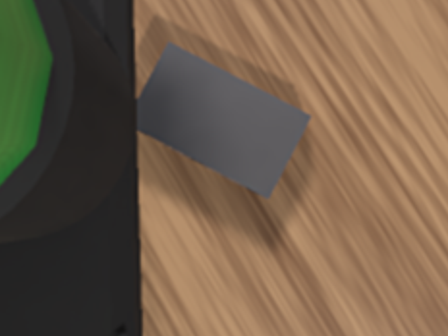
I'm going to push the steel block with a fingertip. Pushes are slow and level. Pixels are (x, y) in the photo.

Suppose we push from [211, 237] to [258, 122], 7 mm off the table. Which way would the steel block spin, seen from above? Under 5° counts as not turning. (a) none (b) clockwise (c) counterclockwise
c
